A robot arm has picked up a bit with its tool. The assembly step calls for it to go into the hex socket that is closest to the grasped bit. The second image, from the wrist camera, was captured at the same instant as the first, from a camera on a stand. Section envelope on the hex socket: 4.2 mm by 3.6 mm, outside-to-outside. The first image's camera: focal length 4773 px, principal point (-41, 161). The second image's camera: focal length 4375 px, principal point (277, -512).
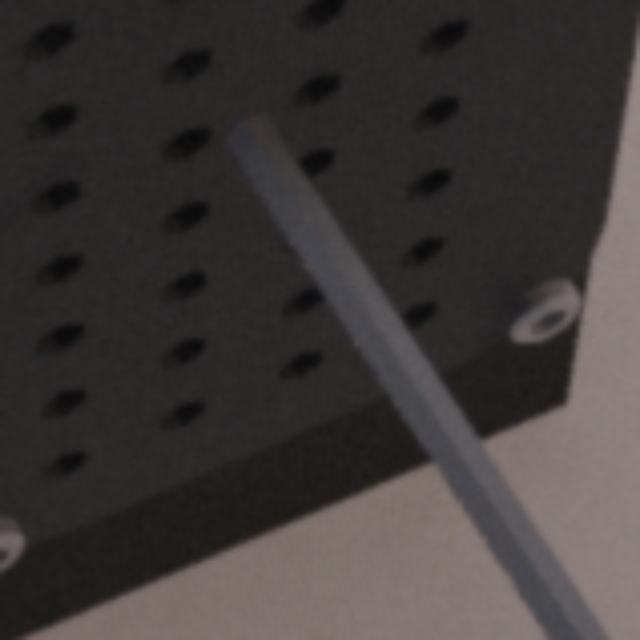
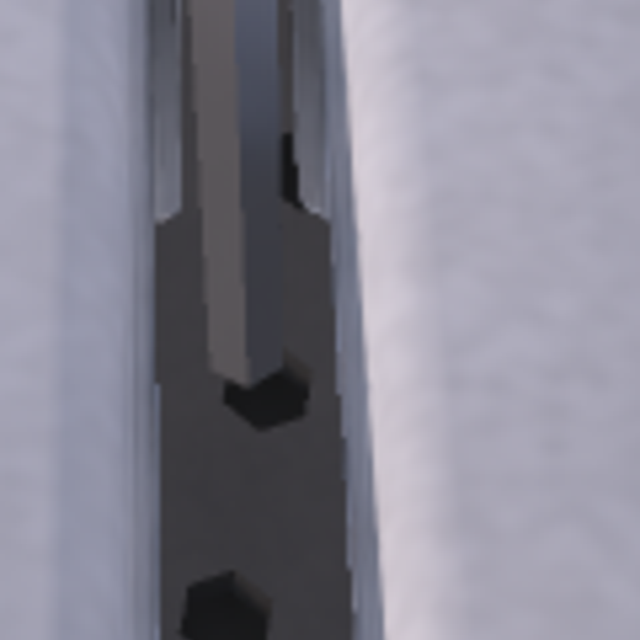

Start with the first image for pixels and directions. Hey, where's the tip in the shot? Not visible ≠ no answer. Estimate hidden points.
(244, 128)

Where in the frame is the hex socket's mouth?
(187, 67)

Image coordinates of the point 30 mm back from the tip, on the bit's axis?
(488, 500)

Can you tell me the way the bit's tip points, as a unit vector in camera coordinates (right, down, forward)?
[-0.47, -0.76, 0.44]

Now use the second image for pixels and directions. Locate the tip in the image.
(246, 349)

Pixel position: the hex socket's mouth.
(267, 386)

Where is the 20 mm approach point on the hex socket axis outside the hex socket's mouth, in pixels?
(296, 205)

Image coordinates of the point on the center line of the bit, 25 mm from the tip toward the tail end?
(237, 96)

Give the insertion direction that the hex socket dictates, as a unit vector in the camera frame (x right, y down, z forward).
[-0.06, 0.52, 0.85]

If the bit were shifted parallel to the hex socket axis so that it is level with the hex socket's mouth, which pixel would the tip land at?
(238, 401)

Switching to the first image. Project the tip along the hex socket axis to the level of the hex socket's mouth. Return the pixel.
(202, 53)

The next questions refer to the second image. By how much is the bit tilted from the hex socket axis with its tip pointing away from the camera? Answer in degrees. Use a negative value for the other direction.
0

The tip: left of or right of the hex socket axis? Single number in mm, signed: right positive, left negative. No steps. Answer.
-1

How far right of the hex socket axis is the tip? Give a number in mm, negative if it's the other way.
-1

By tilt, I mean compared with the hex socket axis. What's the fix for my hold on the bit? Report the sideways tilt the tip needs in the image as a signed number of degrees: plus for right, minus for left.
-4°

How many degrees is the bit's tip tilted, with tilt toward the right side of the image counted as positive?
4°

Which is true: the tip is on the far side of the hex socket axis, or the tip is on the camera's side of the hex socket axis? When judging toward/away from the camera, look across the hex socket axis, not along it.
camera's side
